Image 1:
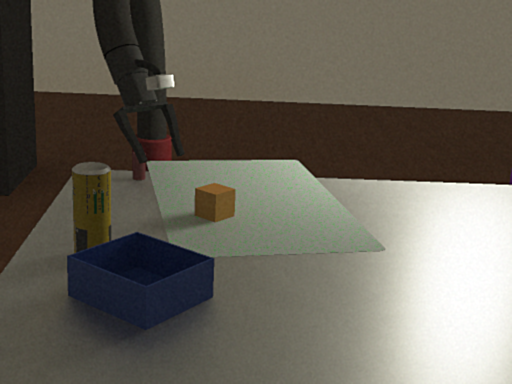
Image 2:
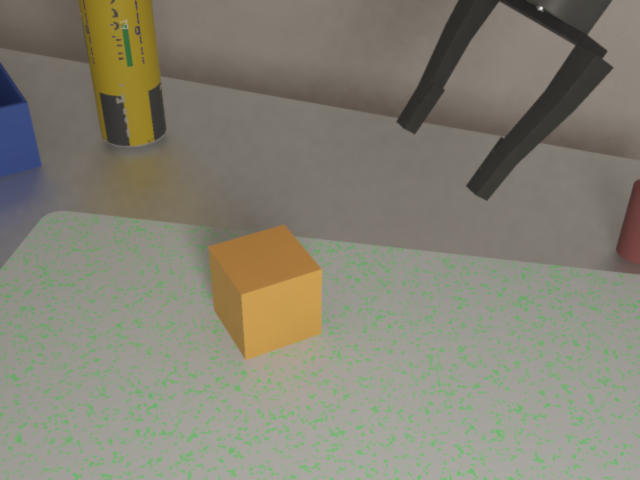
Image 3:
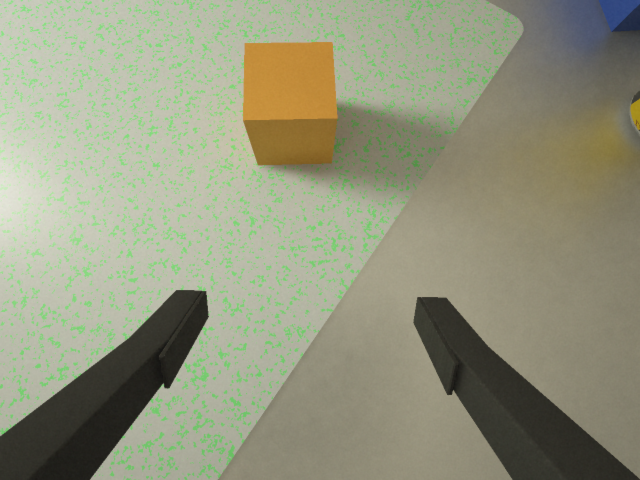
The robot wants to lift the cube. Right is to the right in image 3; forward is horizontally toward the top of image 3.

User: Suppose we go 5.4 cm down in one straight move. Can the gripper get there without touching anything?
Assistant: Yes.
